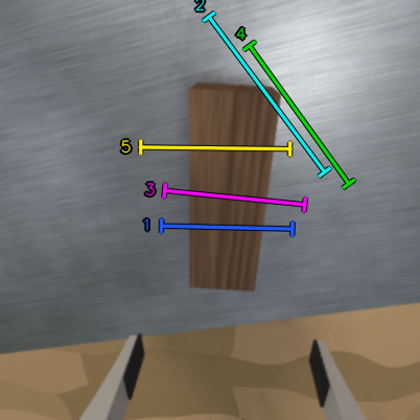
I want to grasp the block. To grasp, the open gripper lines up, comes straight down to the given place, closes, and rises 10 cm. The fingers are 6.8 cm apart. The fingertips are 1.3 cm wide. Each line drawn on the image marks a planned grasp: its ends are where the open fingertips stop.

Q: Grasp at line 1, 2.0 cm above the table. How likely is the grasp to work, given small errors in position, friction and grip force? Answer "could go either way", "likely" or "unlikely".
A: likely
